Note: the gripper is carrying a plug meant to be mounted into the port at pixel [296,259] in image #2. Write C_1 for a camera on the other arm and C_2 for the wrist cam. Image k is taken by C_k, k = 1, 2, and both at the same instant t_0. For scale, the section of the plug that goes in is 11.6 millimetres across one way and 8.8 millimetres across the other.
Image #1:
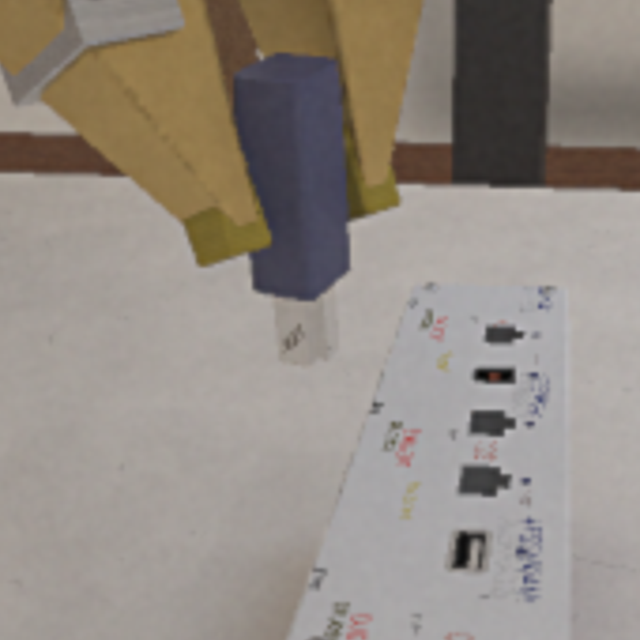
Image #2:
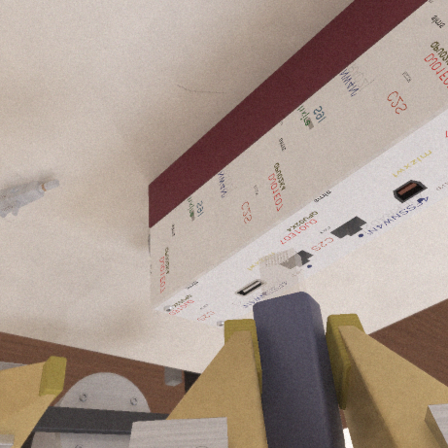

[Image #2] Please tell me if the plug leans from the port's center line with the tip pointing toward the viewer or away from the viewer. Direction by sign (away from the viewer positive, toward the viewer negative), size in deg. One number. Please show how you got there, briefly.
If it were straight, the plug would be seen about 60° from end-on
It's seen about 64° from end-on
Its rear end leans 64 - 60 = 4° away from the viewer, so its tip points toward the viewer
Answer: -4
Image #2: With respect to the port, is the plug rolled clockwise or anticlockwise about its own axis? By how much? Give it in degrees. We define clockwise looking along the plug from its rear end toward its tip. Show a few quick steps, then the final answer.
Across its tip, its midline runs from [262, 261] to [296, 251]
Matched to the port, that would run from [265, 263] to [294, 249]
So it's rolled about 17° clockwise
Answer: Clockwise, 17°
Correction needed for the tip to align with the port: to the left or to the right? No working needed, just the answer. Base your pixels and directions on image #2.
Right
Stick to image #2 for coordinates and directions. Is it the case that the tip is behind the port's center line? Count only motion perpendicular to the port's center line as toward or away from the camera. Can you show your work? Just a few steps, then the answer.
Image #2: tip at [279, 256], port at [296, 259]
Image #1: tip at [308, 351], port at [479, 480]
Let g be the gap along the axis, d the offset away from image #2's camera, and s the offset to the right in image #2
s ≈ -5.4 mm
In image #2 it looks -2.2 mm out along the axis: 0.87 g + 0.49 d + 0.01 s = -2.2
In image #1 it looks -33.3 mm across the axis (right is positive): 0.81 d + 0.58 s = -33.3
Solving: g = 18.5 mm, d = -37.2 mm
Answer: No
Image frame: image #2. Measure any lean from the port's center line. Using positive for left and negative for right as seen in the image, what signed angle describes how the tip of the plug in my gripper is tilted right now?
-6°
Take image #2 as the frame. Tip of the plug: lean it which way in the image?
Left
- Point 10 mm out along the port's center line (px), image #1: [479, 431]
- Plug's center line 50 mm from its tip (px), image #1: [287, 92]
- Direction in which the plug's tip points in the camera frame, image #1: [0.01, 0.83, 0.56]
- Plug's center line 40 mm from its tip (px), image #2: [299, 401]
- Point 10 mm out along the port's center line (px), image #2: [302, 282]
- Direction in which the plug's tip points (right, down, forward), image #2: [-0.05, -0.76, 0.64]
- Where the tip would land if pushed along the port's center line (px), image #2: [267, 210]
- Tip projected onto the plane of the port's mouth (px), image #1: [313, 438]
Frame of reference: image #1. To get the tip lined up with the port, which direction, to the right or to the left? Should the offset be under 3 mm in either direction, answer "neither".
Right
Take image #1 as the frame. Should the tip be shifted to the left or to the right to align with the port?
Right
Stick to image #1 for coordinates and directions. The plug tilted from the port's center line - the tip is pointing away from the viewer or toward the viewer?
Away
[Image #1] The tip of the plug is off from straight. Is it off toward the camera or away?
away
